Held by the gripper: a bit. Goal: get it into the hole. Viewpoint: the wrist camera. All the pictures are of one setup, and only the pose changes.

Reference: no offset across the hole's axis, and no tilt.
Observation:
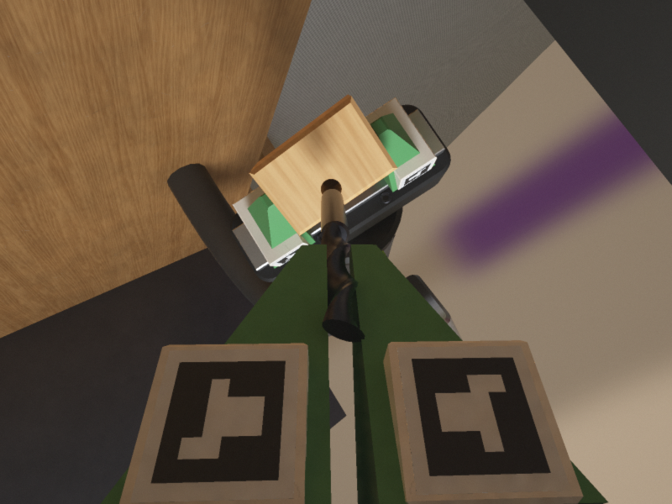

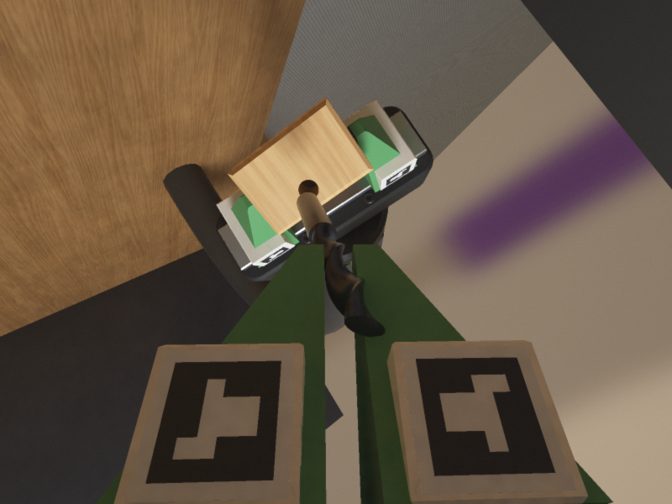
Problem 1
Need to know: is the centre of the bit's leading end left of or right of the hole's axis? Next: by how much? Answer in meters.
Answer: 0.000 m
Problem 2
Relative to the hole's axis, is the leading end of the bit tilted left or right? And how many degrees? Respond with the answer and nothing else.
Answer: 9 deg left
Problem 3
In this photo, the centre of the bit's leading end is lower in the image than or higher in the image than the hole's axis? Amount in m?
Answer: 0.000 m
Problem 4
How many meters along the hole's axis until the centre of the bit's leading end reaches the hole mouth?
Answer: Unclear from nearly end-on: roughly 0.009 to 0.023 m. A side view would help.

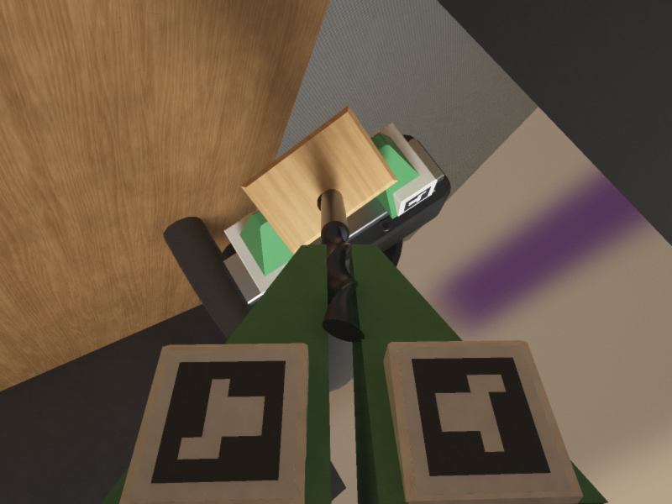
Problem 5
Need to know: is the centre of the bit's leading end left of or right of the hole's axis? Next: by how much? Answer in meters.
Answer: 0.001 m right
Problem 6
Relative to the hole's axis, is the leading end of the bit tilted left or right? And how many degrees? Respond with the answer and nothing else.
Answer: 1 deg right
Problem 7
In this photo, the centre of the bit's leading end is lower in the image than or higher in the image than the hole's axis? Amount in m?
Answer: 0.001 m higher
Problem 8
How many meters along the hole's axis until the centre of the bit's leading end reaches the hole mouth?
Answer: Unclear from nearly end-on: roughly 0.000 to 0.010 m. A side view would help.

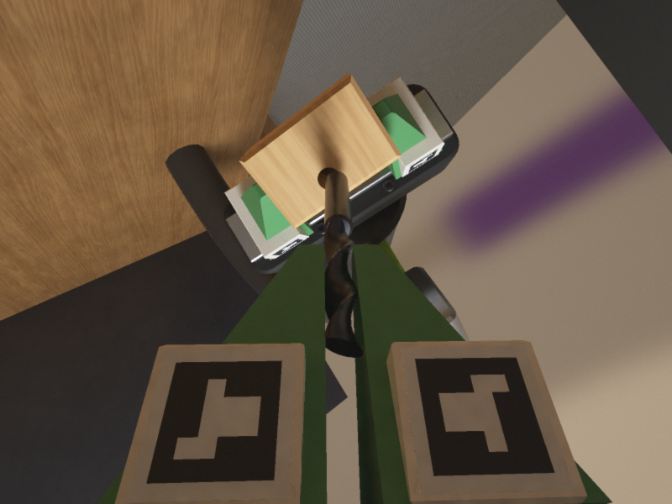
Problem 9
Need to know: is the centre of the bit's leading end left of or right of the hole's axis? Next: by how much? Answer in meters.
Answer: 0.002 m right
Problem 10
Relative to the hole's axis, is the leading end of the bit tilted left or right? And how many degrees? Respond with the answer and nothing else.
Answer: 1 deg right
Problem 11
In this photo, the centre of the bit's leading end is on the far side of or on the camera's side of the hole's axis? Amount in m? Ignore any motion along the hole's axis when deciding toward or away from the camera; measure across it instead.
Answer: 0.000 m
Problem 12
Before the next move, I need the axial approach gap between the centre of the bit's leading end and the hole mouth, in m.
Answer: 0.003

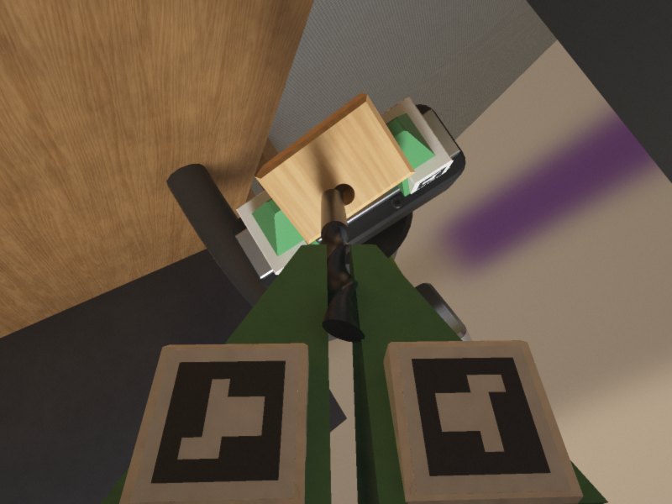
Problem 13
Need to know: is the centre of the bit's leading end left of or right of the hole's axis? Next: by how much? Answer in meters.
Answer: 0.004 m left
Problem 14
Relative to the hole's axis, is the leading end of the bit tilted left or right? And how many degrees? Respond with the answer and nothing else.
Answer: 0 deg
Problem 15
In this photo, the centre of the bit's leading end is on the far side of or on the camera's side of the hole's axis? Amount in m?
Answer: 0.000 m
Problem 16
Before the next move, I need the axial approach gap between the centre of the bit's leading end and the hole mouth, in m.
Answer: 0.002

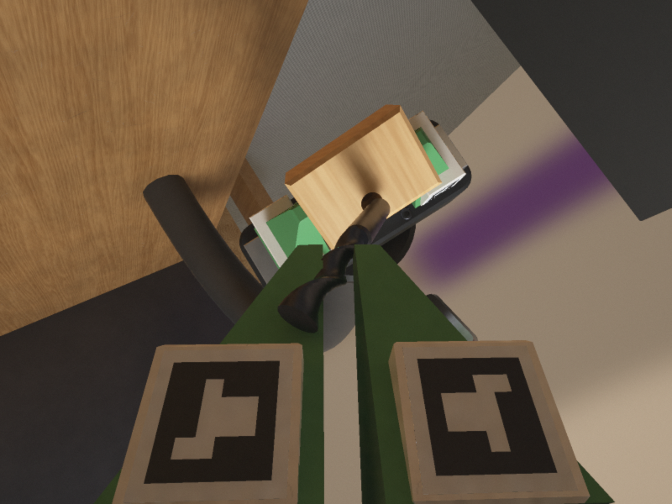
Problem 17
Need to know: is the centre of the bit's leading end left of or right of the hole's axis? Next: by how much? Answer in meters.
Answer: 0.002 m right
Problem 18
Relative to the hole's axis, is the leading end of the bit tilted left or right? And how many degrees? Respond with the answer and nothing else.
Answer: 21 deg right
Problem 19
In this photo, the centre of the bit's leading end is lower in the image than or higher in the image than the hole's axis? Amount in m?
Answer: 0.001 m lower
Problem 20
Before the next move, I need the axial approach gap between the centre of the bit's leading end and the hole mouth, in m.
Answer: 0.004

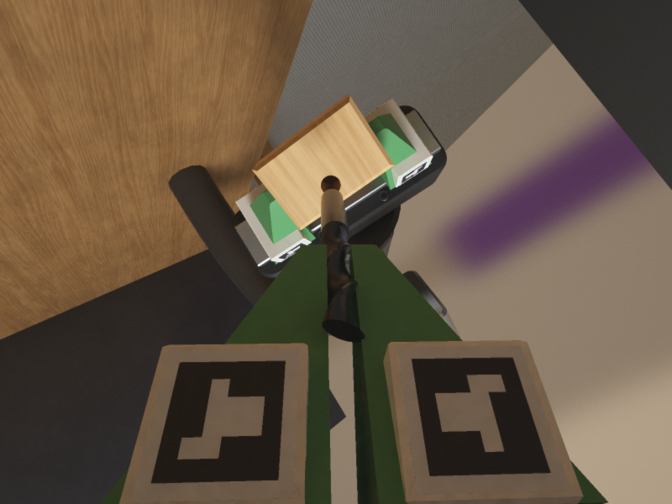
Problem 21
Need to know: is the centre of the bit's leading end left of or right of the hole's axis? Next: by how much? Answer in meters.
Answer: 0.000 m
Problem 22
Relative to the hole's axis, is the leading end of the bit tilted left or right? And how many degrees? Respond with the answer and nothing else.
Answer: 0 deg
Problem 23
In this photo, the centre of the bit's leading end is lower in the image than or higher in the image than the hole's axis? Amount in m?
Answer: 0.000 m
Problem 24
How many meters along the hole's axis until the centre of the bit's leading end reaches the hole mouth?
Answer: Unclear from nearly end-on: roughly 0.011 to 0.026 m. A side view would help.
